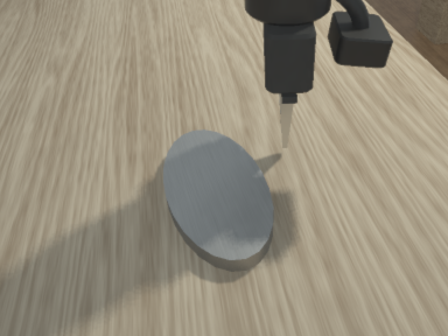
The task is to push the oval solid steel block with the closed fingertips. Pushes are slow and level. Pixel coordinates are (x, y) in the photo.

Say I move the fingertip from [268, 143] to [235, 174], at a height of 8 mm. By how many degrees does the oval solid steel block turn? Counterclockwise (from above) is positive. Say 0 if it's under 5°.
0
